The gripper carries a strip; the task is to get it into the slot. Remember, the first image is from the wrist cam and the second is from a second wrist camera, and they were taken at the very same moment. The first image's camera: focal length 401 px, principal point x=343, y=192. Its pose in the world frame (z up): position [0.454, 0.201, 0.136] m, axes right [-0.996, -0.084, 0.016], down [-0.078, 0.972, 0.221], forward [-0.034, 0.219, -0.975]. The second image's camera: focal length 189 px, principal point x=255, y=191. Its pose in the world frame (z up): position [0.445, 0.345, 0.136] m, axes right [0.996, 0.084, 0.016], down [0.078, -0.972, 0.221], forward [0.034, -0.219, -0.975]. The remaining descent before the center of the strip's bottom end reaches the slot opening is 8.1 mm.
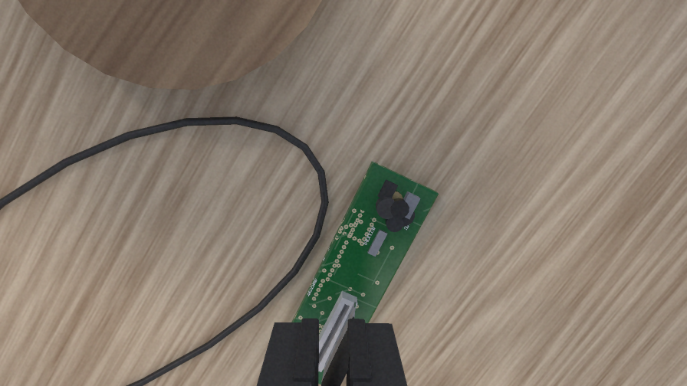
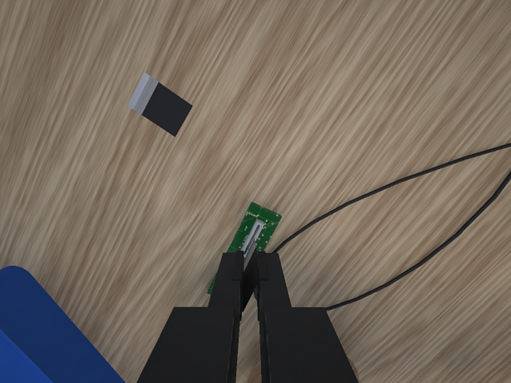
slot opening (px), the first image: x=331, y=335
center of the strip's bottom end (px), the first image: x=340, y=333
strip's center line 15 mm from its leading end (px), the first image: x=336, y=360
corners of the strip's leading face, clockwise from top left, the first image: x=353, y=303, x=355, y=303, x=327, y=362, x=325, y=361
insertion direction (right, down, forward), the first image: [-0.02, -0.22, 0.98]
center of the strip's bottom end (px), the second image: x=247, y=253
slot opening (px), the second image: x=251, y=240
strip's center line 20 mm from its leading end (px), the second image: x=249, y=273
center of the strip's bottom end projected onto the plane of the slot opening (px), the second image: x=247, y=247
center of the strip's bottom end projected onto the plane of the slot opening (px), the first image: x=340, y=320

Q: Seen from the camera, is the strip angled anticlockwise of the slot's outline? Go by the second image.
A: Yes

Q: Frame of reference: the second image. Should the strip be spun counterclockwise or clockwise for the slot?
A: Clockwise

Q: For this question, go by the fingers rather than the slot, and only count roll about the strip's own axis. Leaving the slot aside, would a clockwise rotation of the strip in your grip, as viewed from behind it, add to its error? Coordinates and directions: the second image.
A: Yes

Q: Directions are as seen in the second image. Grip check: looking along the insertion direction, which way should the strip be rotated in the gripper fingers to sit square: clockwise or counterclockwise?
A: Counterclockwise

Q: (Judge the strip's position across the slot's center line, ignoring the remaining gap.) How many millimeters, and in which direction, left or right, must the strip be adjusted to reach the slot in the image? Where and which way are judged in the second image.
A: 2.8 mm, right

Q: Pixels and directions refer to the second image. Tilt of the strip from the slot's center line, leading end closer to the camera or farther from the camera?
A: closer

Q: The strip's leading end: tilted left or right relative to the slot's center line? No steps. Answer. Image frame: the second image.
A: left

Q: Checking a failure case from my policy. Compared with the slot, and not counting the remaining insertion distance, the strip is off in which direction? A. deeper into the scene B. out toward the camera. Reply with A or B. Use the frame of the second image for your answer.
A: A

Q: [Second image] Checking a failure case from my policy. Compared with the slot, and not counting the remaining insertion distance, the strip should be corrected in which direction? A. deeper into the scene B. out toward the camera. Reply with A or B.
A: B

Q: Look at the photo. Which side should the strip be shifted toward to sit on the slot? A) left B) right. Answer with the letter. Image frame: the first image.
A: A
